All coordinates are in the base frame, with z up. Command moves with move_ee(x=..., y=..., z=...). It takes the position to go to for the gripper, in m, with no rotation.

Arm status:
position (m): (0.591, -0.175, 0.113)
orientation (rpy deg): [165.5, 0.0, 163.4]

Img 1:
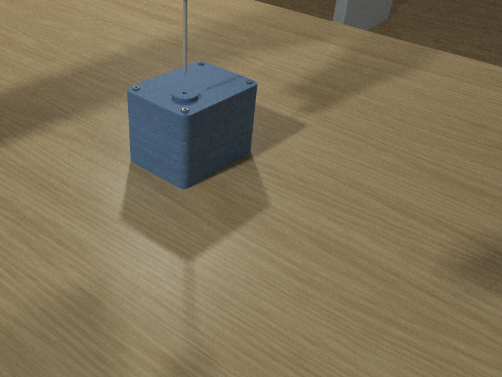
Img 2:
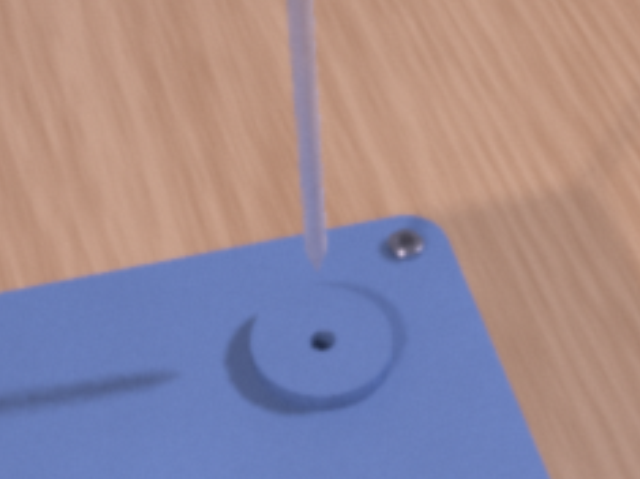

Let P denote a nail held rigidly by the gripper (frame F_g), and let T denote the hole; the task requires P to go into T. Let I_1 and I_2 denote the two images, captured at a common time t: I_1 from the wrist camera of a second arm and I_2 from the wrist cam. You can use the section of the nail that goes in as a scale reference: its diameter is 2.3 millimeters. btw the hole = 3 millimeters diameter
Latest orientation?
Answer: [165.5, 0.0, 163.4]
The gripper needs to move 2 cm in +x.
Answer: move_ee(x=0.611, y=-0.175, z=0.113)
